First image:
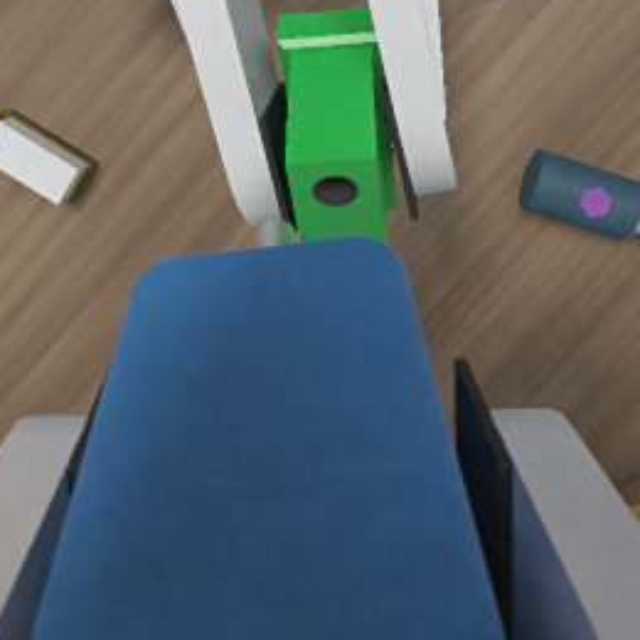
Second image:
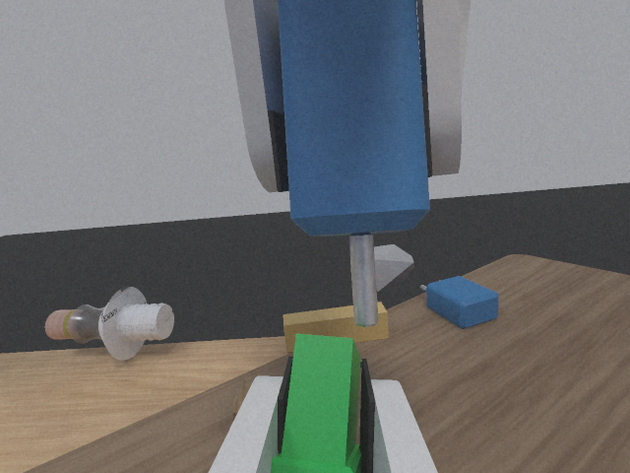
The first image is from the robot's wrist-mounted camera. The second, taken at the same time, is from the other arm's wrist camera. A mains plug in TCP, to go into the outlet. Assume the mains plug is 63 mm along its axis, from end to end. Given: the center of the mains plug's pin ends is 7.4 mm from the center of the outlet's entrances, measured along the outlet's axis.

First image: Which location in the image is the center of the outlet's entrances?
[343, 247]
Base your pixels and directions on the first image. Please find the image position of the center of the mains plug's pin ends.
[288, 314]
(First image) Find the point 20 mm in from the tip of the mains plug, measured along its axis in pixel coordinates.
[291, 440]
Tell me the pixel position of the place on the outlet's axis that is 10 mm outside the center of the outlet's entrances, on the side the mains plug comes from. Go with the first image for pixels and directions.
[344, 325]
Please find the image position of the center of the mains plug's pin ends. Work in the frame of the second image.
[367, 314]
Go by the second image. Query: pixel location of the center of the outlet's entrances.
[333, 347]
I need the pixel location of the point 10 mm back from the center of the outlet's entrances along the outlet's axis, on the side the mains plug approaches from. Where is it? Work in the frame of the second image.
[337, 297]
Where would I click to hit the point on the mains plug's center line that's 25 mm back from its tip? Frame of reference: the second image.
[359, 194]
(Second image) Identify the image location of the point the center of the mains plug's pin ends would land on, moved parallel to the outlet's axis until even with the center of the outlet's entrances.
[365, 351]
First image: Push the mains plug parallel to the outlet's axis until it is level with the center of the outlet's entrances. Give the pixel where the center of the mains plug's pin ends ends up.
[290, 259]
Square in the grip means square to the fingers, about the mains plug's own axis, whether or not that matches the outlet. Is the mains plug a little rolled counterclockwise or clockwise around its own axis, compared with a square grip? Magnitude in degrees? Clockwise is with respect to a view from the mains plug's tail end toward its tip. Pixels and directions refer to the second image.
7° counterclockwise
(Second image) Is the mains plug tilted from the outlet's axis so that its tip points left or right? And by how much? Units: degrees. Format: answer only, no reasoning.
7° right
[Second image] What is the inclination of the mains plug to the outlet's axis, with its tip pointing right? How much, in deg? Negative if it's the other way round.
7
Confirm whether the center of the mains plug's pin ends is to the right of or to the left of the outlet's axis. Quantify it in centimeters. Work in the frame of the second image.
0.63 cm right
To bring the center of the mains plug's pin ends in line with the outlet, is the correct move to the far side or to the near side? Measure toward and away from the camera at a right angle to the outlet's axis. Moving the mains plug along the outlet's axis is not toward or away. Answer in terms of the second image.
Near side
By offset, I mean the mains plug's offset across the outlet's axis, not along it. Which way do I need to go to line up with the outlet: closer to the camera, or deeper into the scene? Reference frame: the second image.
Closer to the camera.
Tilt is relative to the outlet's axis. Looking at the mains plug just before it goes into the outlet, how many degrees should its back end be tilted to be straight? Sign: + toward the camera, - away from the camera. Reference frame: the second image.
-23°
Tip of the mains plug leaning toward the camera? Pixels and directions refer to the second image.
No
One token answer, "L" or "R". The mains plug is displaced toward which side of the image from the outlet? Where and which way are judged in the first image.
L
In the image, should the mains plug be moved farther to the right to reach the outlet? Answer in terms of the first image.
Yes
